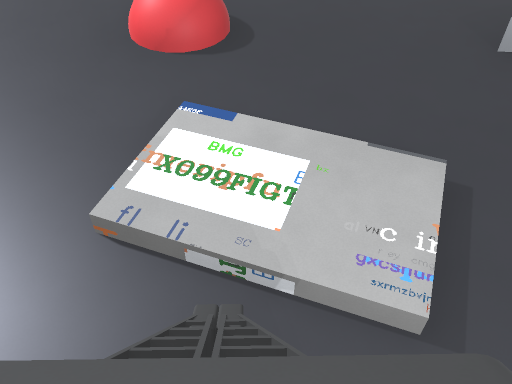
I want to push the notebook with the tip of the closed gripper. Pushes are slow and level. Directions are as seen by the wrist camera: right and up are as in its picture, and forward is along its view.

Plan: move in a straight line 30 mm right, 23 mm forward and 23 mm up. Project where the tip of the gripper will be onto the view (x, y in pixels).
(297, 250)

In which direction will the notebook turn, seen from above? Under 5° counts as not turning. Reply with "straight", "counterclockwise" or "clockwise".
counterclockwise

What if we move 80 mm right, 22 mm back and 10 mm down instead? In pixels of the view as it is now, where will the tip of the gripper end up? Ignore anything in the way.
(470, 374)
